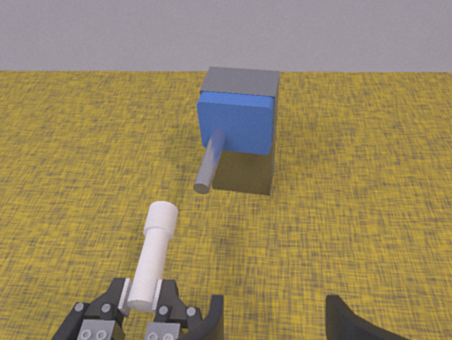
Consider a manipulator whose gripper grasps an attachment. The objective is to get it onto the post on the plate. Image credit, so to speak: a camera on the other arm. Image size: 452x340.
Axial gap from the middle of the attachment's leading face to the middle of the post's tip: 16.3 mm
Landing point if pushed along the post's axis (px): (171, 191)
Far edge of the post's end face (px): (199, 193)
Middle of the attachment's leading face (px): (164, 209)
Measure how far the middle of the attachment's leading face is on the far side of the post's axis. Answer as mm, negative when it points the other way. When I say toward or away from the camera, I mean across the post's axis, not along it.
15.1
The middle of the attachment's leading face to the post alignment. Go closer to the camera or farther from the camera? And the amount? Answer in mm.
15.1 mm closer
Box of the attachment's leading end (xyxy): [149, 200, 178, 217]
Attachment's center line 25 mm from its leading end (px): (156, 240)
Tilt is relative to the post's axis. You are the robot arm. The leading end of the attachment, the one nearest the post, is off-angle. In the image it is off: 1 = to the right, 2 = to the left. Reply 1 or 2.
2
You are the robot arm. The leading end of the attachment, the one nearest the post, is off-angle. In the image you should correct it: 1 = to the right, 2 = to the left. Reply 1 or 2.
1
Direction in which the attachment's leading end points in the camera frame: [0.06, -0.74, 0.67]
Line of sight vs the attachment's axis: 55.2°
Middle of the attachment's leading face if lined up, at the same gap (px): (195, 207)
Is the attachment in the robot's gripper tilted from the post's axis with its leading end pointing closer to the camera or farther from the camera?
Farther
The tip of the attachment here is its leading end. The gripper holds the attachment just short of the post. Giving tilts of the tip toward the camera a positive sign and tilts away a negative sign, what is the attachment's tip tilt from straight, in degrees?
-2.6°
